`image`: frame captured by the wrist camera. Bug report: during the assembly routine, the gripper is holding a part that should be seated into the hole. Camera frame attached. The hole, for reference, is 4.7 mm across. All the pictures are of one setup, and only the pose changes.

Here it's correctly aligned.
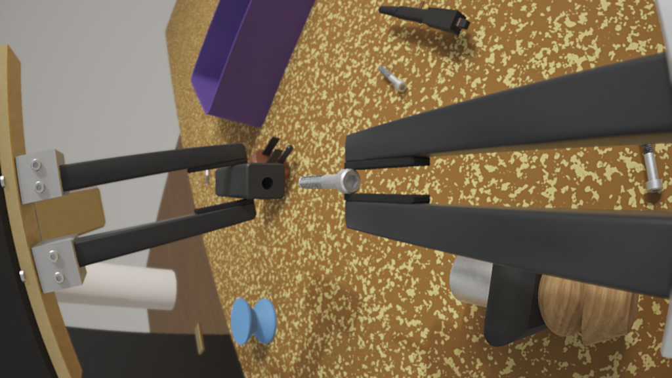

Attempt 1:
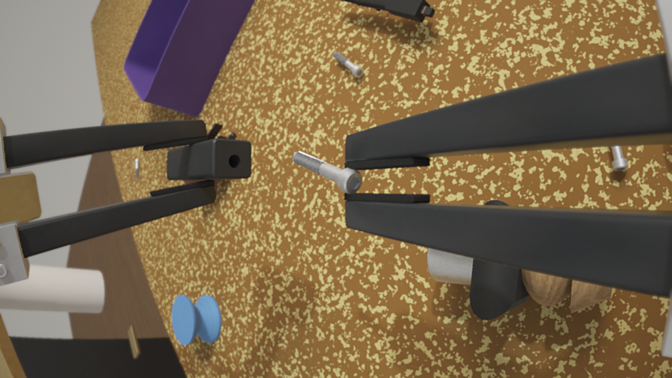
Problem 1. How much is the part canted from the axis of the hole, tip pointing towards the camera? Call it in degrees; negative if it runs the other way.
-6

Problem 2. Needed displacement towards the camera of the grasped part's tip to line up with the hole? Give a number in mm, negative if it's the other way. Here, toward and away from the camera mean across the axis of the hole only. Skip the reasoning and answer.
5.9

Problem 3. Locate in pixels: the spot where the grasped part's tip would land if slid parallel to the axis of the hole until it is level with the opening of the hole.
(249, 162)

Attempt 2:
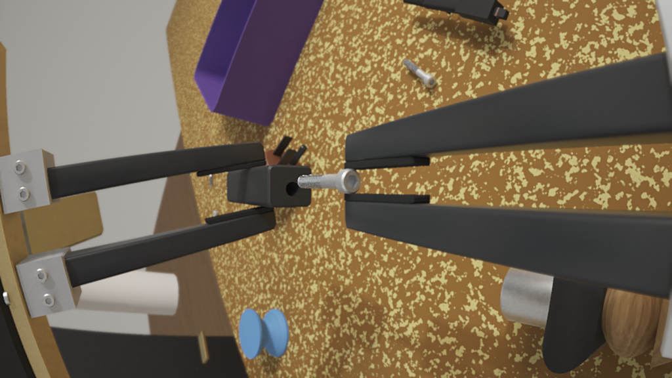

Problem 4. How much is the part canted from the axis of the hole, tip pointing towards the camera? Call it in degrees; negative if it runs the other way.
1

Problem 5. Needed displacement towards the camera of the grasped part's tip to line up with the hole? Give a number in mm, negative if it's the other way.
-0.1

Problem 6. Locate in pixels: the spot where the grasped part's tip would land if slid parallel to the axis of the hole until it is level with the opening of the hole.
(292, 182)

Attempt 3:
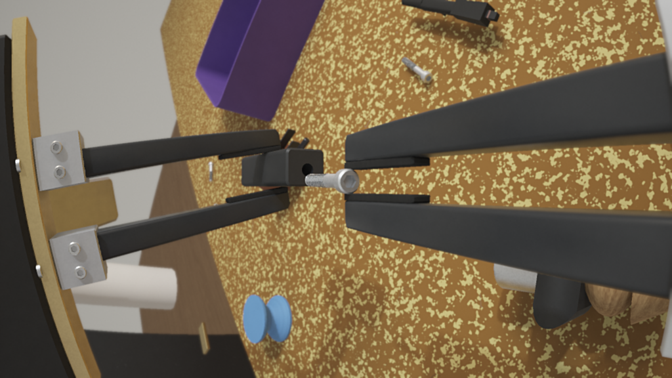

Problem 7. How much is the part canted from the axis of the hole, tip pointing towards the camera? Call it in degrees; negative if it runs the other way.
-8

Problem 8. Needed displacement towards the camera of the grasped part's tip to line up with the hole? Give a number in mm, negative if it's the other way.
-8.8

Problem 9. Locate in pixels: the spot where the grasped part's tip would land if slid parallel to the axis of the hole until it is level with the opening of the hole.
(286, 181)

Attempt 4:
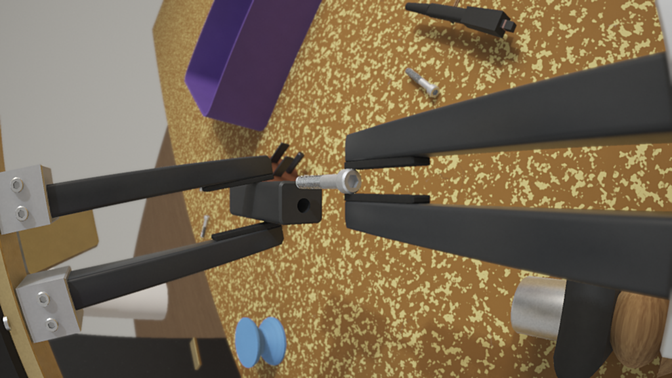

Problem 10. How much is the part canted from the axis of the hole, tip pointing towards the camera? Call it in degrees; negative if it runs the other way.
1

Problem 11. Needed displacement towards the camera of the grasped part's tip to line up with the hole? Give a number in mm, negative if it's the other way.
-3.0

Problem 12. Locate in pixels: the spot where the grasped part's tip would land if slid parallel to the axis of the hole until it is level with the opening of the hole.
(296, 182)

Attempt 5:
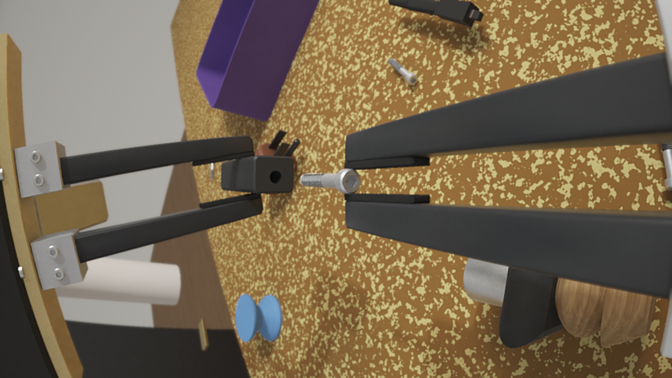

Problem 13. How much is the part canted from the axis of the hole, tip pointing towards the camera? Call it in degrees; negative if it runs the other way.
-1

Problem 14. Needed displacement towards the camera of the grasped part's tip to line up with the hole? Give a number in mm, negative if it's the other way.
0.1

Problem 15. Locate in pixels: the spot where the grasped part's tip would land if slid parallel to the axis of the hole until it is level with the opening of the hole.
(275, 180)

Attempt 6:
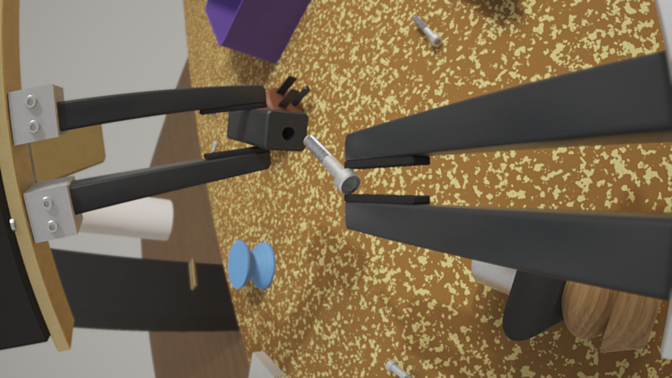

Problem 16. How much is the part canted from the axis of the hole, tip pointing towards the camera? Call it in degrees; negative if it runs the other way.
2

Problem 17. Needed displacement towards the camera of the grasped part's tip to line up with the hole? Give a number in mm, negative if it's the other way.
-0.9

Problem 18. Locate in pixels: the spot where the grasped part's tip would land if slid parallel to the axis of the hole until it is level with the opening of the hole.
(285, 136)

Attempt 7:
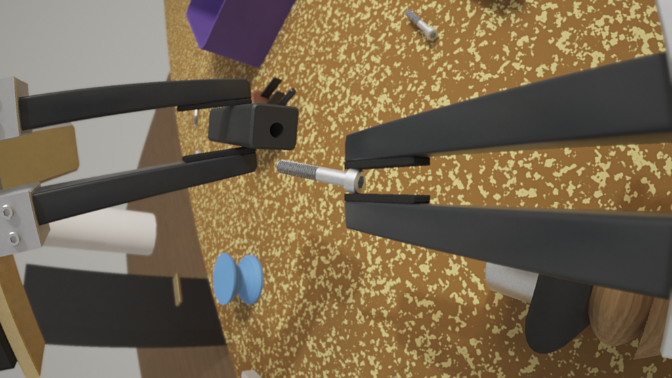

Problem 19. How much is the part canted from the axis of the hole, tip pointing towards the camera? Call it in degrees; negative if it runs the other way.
26

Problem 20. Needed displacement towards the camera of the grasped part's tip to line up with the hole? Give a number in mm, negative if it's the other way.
-0.8

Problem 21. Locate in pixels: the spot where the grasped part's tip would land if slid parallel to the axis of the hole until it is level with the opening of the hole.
(269, 163)
